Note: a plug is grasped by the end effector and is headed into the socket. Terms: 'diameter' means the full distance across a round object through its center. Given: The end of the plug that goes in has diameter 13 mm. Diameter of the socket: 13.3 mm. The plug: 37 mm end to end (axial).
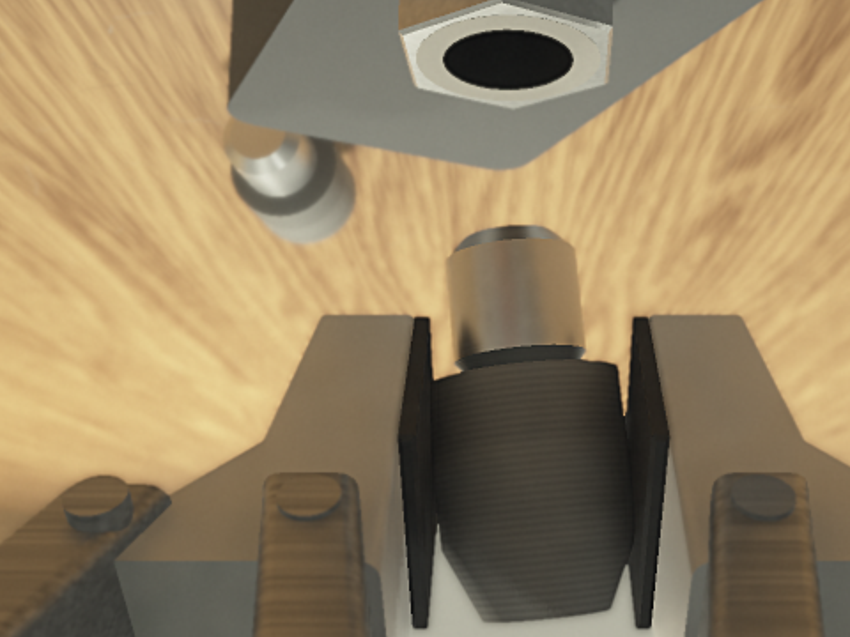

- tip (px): (508, 238)
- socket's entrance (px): (508, 61)
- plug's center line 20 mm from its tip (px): (528, 439)
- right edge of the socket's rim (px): (573, 61)
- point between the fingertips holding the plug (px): (530, 410)
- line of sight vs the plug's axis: 74 degrees
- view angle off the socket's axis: 64 degrees
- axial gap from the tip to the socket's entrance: 18.7 mm
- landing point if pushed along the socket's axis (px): (508, 61)
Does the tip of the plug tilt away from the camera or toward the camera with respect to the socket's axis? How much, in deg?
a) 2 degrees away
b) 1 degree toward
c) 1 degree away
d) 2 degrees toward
d
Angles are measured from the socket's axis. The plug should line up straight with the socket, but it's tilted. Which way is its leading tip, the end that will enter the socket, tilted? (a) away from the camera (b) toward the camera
b
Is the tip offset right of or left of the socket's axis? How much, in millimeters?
0.0 mm
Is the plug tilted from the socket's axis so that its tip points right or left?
left
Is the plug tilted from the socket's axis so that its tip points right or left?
left
